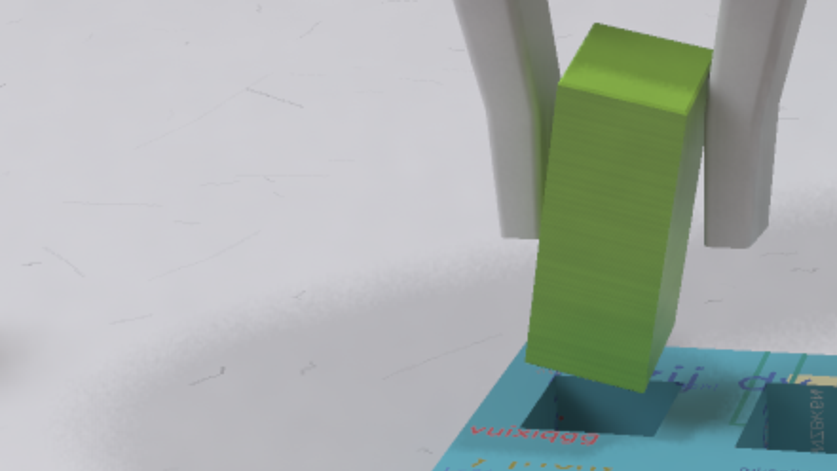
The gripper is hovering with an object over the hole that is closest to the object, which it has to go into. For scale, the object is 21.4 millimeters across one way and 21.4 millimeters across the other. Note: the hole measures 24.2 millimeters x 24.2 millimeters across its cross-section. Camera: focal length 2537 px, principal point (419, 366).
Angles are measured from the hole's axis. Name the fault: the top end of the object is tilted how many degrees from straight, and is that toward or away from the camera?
15 degrees toward the camera
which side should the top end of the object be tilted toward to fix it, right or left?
left
